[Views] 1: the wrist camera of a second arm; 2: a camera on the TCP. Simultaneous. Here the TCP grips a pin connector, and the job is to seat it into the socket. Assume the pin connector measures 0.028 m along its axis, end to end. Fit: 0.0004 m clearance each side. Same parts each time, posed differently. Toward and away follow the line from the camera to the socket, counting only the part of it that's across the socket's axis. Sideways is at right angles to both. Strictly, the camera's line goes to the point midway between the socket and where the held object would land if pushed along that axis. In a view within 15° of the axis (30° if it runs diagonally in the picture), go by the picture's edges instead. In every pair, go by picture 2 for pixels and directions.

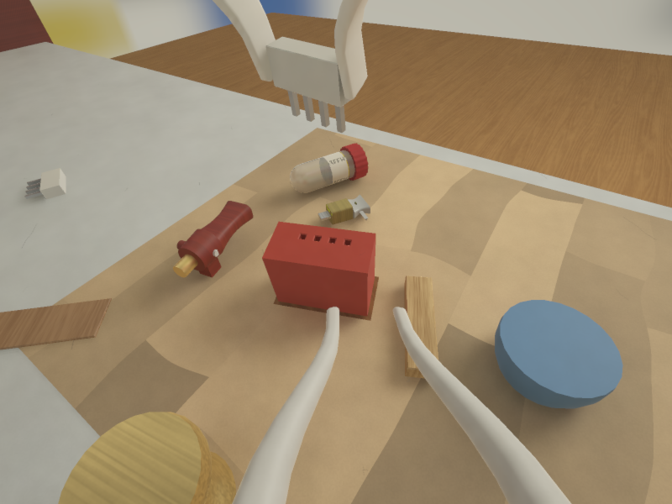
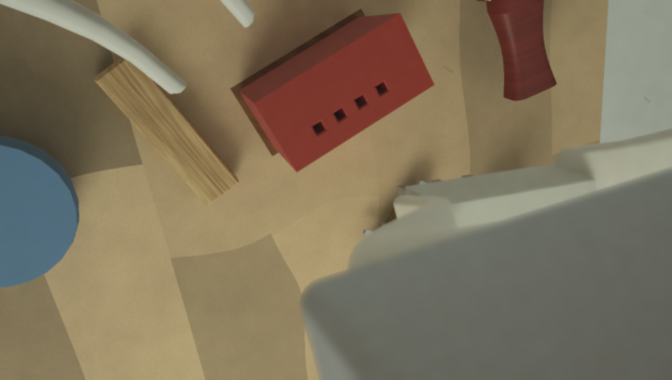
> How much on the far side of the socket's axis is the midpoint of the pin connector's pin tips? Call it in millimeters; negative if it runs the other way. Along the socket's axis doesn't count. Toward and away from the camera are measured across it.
10.0
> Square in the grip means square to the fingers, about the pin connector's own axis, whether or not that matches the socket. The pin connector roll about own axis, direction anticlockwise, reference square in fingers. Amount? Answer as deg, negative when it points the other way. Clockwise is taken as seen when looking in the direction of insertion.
-8
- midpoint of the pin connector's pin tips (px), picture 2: (450, 182)
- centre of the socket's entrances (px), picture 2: (350, 108)
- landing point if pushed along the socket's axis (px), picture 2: (368, 139)
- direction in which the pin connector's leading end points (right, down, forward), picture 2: [-0.28, -0.23, 0.93]

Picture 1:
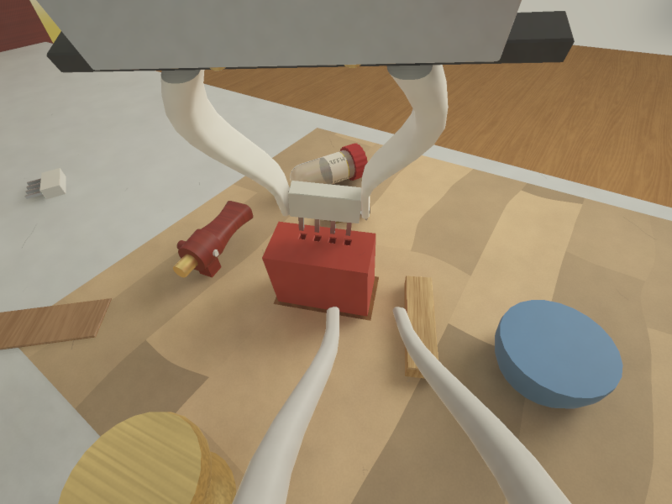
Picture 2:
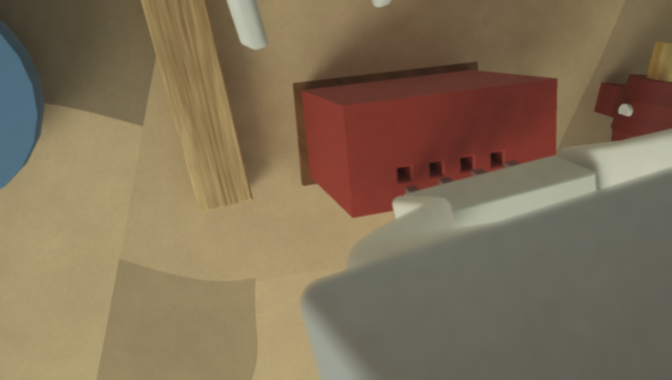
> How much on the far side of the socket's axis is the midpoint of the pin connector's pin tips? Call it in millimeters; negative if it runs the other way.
1.1
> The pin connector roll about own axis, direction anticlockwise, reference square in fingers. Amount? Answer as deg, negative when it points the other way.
0
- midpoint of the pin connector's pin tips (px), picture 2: (460, 178)
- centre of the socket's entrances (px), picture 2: (452, 166)
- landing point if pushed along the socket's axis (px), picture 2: (452, 174)
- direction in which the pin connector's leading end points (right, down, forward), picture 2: [-0.17, -0.28, 0.95]

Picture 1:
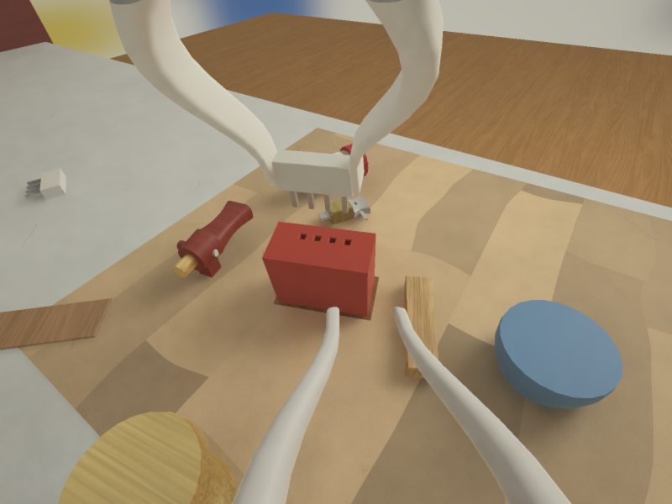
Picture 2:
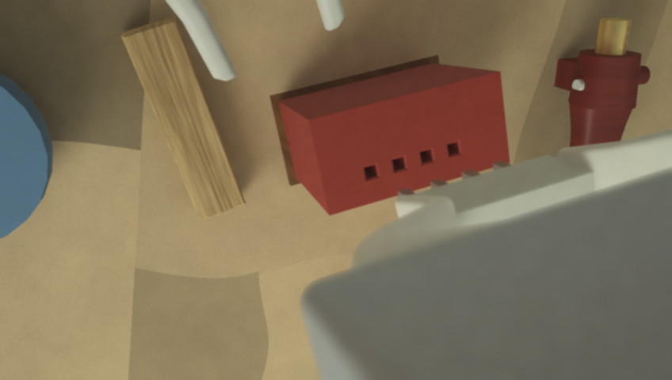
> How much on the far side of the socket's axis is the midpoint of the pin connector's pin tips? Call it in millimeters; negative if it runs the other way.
0.0
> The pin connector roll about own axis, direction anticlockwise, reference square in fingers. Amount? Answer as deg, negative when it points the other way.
0
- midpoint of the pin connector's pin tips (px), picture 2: (451, 180)
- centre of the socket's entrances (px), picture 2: (413, 160)
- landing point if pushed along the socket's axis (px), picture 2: (413, 160)
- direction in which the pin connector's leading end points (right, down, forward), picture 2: [-0.27, -0.26, 0.93]

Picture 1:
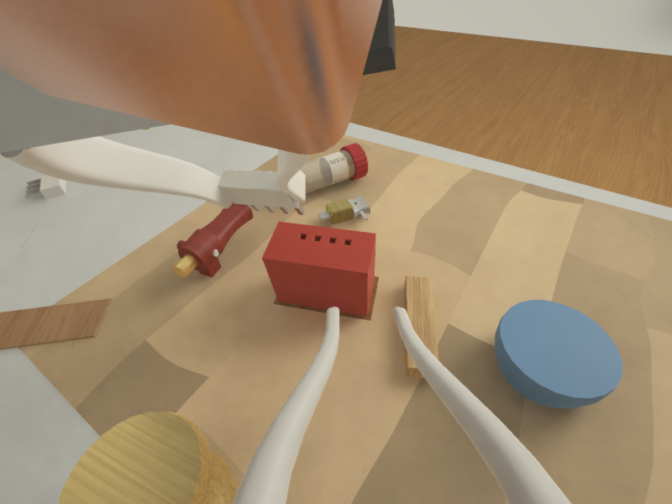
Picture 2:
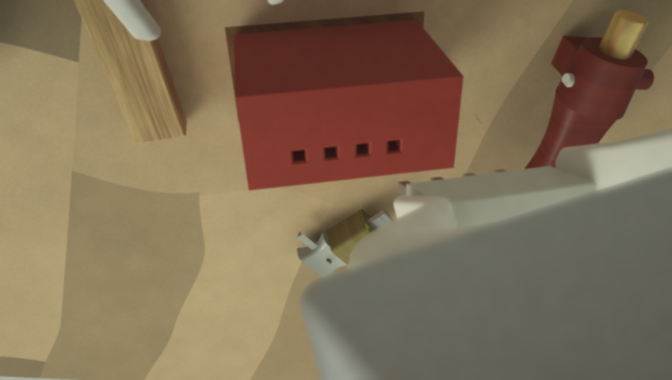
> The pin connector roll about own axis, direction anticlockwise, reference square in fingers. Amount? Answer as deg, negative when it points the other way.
-9
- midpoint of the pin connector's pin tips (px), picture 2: (451, 180)
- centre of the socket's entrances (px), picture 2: (347, 151)
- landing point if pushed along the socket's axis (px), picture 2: (430, 144)
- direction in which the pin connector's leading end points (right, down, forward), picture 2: [-0.27, -0.26, 0.93]

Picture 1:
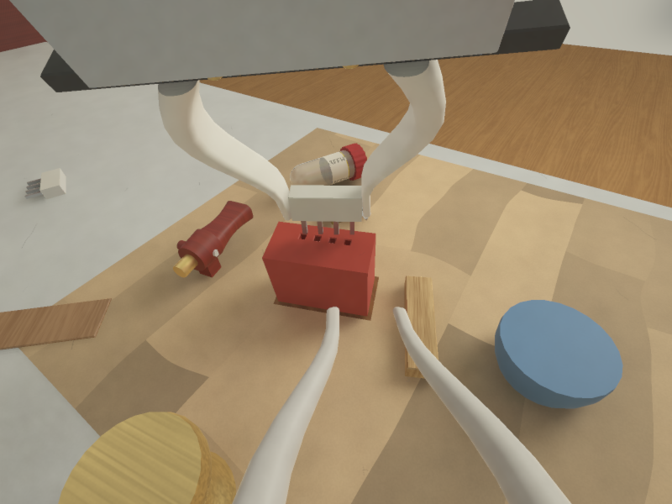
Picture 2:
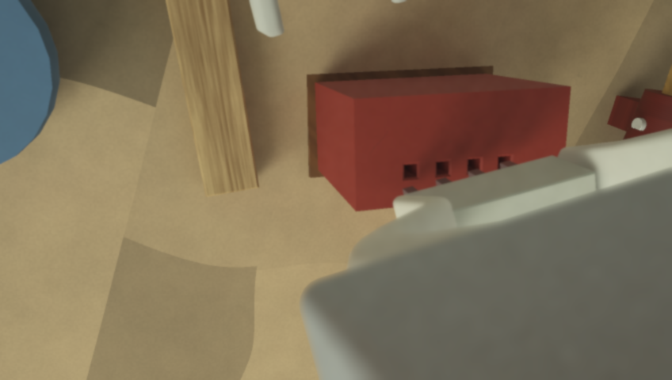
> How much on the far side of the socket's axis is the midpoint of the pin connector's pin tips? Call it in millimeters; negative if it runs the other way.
-0.6
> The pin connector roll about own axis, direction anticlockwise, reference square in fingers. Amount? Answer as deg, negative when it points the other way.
0
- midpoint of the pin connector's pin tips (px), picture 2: (457, 179)
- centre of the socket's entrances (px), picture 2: (459, 167)
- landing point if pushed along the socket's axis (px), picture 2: (451, 175)
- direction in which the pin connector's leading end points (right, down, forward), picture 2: [-0.20, -0.27, 0.94]

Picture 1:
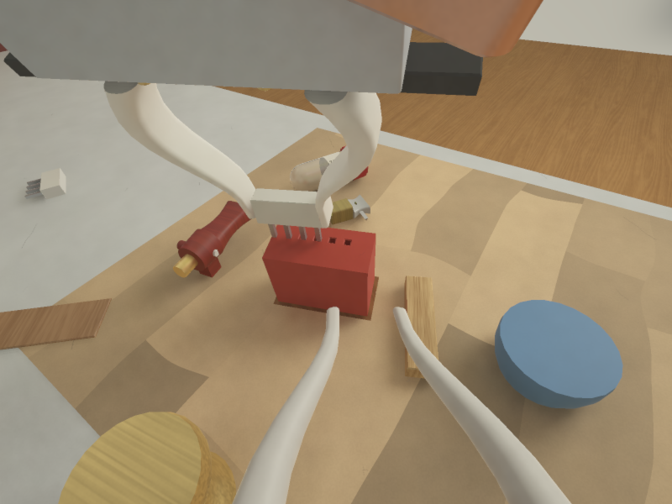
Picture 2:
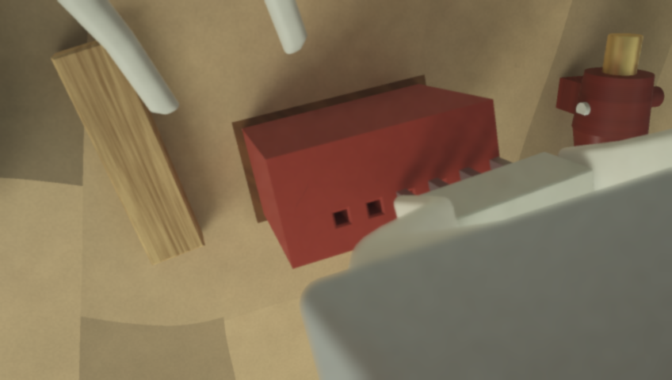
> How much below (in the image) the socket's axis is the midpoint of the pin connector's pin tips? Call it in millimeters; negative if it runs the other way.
-5.1
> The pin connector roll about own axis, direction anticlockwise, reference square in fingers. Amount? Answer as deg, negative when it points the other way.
2
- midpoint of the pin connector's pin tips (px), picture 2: (449, 178)
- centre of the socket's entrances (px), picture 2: (391, 203)
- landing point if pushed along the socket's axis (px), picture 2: (447, 177)
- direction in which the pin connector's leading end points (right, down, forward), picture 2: [-0.30, -0.29, 0.91]
